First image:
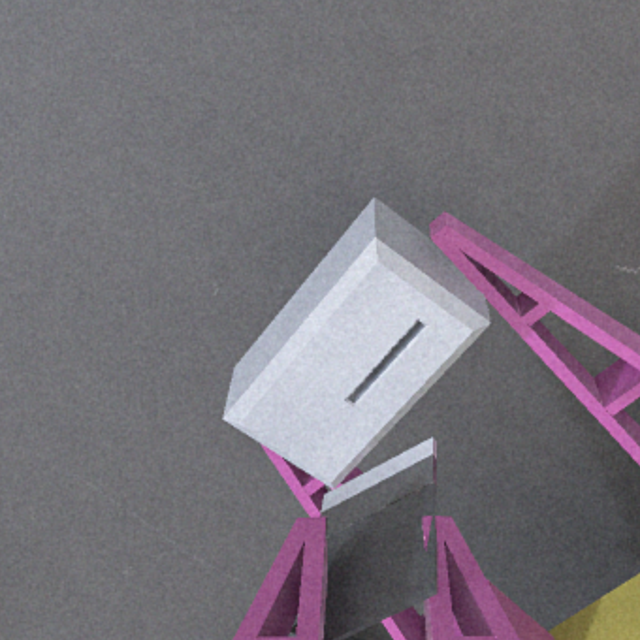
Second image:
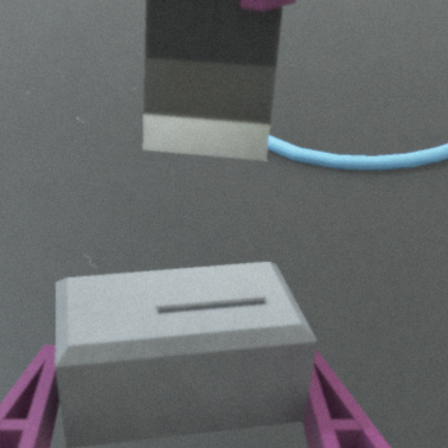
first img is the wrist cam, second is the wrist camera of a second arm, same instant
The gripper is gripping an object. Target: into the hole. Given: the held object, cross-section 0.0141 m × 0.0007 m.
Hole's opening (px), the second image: (212, 305)
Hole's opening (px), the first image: (385, 364)
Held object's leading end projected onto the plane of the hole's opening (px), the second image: (199, 306)
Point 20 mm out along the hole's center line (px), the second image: (218, 164)
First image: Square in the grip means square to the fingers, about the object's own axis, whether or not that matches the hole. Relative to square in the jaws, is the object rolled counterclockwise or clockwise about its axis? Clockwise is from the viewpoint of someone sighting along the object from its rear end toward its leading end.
Counterclockwise
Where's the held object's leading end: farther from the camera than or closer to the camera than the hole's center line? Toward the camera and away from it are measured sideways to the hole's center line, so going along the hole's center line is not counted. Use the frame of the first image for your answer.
Farther
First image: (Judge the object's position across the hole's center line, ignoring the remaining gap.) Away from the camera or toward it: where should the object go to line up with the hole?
Toward it
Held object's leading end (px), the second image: (204, 154)
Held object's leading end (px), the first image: (379, 468)
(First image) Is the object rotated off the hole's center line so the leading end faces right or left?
Right
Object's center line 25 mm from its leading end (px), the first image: (366, 602)
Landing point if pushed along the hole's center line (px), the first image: (377, 373)
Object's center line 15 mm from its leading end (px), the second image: (213, 11)
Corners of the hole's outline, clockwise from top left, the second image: (157, 307), (264, 298), (267, 303), (158, 312)
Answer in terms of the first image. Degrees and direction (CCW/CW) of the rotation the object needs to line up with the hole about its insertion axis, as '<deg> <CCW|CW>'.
19 CCW
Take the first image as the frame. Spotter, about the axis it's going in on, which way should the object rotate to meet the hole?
Counterclockwise
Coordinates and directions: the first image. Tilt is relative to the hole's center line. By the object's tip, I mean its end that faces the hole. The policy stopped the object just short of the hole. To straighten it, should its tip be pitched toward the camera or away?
Its tip should be pitched toward the camera.
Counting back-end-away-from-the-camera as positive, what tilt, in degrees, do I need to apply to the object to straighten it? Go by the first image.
7 degrees
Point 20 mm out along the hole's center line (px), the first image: (388, 451)
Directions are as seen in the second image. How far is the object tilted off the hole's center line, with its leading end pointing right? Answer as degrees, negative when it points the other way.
-2
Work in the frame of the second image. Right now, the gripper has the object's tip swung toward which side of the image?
Left
